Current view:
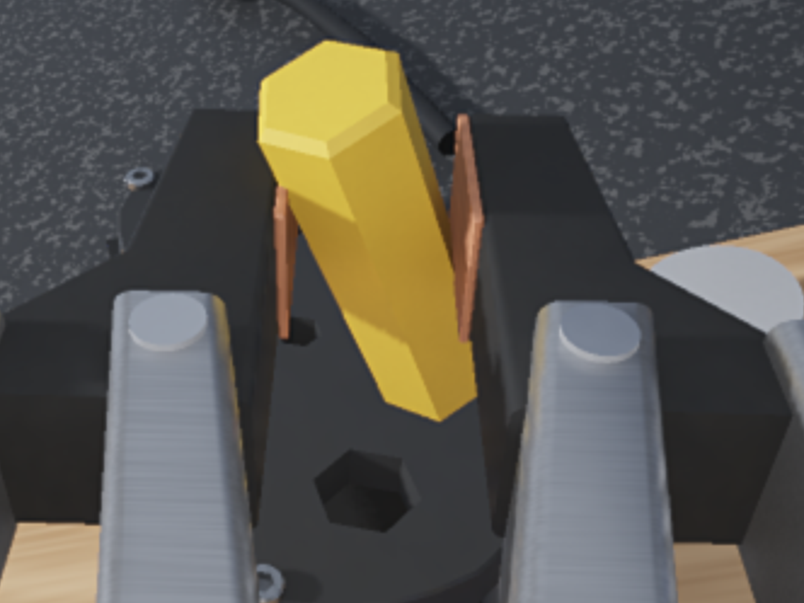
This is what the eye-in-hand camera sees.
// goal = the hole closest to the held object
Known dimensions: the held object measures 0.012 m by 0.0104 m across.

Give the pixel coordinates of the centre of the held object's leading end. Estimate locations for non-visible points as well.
x=437, y=371
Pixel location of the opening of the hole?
x=366, y=489
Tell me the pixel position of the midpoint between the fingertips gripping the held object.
x=374, y=172
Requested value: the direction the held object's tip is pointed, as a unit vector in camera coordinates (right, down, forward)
[0.28, 0.59, 0.76]
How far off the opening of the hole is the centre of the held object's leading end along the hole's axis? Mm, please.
20.7 mm
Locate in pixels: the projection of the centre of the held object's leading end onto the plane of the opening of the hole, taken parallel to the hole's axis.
x=424, y=504
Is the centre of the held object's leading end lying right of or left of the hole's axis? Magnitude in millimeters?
6.6 mm right
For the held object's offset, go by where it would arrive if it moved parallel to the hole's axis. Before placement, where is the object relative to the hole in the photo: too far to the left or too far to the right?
It's too far to the right.
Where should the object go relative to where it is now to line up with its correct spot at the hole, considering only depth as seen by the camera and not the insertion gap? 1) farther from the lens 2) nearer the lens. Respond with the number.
1
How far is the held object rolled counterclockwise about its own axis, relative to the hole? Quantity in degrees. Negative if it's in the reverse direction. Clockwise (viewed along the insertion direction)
-19
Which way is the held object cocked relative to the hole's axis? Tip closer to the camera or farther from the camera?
farther
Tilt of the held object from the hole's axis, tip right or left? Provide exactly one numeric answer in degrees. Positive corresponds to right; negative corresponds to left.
+15
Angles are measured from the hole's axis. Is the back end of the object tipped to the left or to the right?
left
